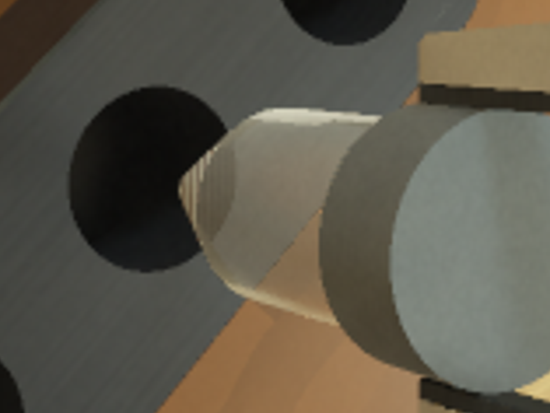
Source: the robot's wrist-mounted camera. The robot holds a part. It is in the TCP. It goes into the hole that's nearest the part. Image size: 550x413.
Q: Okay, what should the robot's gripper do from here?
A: It's lined up and straight, so guide it straight in.

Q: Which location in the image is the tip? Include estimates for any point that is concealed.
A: (199, 188)

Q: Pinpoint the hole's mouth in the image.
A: (155, 178)

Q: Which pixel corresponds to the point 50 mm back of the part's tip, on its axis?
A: (457, 239)

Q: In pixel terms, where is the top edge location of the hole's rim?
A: (175, 88)

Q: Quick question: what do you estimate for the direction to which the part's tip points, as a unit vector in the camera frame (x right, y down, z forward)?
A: [-0.60, 0.01, 0.80]

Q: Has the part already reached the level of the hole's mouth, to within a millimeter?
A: no

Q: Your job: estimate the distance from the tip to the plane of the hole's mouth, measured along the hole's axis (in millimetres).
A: 12 mm

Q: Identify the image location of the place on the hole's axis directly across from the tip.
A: (200, 187)

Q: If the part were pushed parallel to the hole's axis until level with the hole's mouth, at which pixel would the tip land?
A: (153, 179)

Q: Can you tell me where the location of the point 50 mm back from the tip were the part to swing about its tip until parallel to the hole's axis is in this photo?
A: (457, 239)
